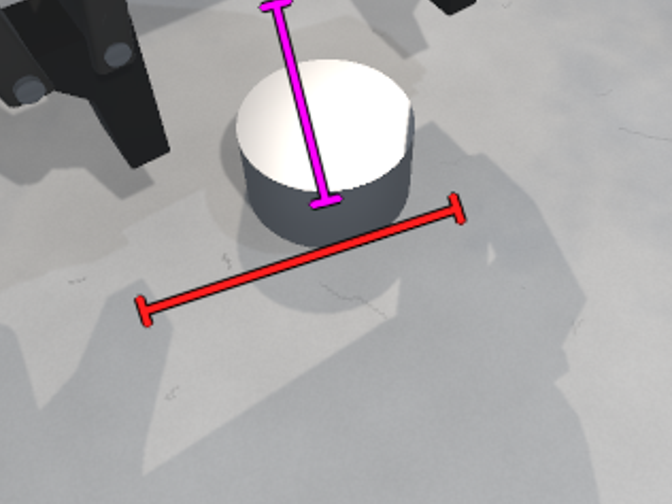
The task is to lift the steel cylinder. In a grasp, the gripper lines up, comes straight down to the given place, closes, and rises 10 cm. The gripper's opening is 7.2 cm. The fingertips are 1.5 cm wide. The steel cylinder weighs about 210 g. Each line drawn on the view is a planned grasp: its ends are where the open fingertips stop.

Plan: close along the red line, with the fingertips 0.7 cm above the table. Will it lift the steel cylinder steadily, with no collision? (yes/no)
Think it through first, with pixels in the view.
Open fingertips: (143, 311) and (457, 208)
Way in: clear.
The fingers overlap it by 1.5 cm from their tips.
They only catch its edge, so the first finger pushes it aside.
Answer: no
